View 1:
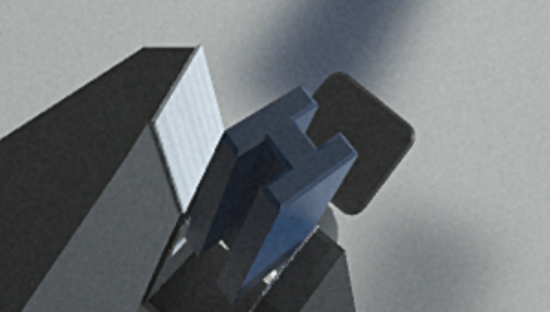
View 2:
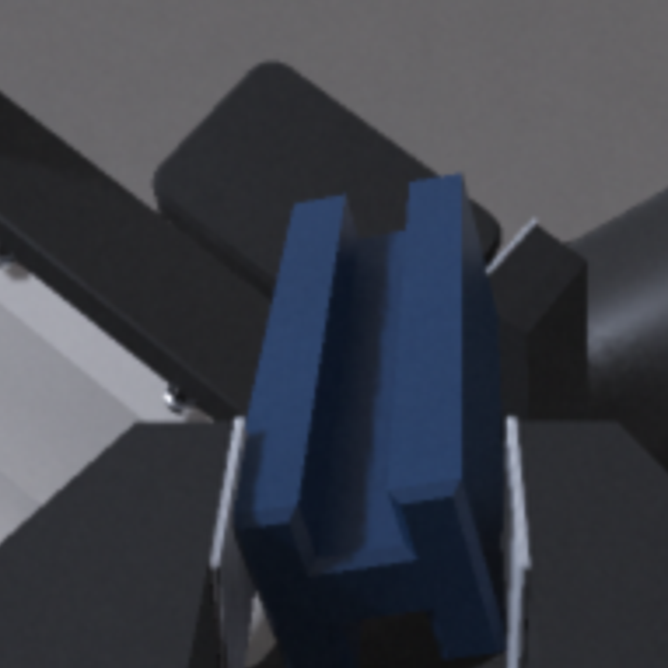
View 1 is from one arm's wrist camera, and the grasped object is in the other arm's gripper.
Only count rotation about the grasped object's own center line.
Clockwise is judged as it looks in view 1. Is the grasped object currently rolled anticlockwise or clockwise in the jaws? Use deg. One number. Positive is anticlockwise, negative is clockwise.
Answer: -13
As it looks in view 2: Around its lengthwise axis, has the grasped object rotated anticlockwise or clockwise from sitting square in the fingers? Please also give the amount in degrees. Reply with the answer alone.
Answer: 13° anticlockwise
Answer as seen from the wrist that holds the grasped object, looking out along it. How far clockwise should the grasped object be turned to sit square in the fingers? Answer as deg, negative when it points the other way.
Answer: 13
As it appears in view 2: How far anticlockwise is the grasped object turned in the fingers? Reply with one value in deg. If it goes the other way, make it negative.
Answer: 13
